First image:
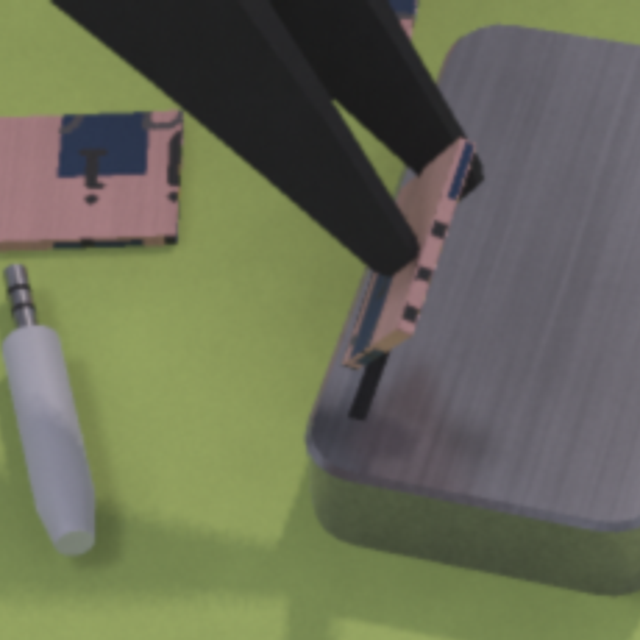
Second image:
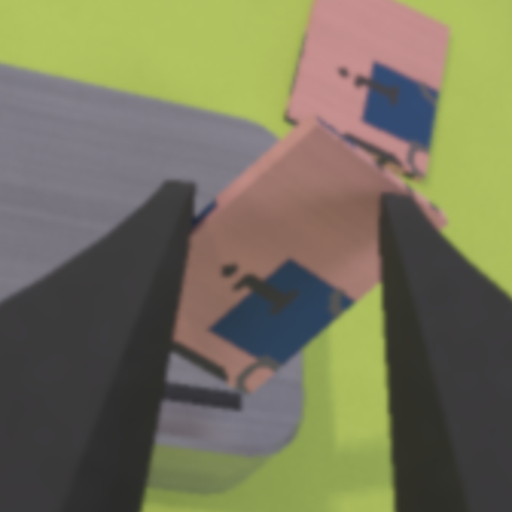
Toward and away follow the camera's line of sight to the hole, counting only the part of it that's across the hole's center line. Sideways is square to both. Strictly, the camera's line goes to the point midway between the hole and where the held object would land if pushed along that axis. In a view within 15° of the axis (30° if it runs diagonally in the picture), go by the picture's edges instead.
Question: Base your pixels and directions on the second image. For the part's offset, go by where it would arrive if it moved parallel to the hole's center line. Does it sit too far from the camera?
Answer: No.
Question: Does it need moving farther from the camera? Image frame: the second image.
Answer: Yes.
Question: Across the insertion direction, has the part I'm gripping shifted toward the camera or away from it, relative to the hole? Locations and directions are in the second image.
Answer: It has shifted toward the camera.
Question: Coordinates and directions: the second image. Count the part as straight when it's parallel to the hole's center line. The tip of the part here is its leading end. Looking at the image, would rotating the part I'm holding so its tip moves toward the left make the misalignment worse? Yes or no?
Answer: Yes
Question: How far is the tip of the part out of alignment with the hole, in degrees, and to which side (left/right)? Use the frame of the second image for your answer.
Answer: 4 degrees, left
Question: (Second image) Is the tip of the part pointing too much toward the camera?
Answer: Yes
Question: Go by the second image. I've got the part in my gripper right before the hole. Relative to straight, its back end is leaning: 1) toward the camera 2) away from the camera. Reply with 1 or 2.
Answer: 2
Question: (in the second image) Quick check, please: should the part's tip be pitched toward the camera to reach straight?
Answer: No
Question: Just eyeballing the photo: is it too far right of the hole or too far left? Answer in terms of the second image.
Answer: It's too far left.
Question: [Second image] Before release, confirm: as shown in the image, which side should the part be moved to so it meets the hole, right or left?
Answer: Right
